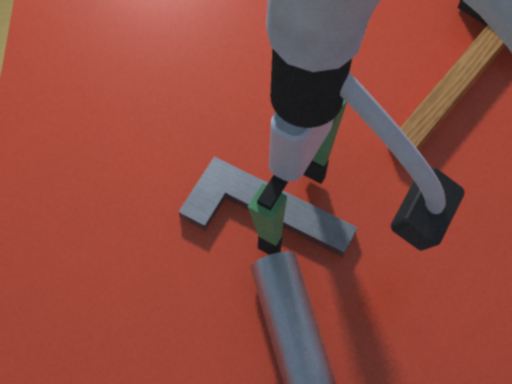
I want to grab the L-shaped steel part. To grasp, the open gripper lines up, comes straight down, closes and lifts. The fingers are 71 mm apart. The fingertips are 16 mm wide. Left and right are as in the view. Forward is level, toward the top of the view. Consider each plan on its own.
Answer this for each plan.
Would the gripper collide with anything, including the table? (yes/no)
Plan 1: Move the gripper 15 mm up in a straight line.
no
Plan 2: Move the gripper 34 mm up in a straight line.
no
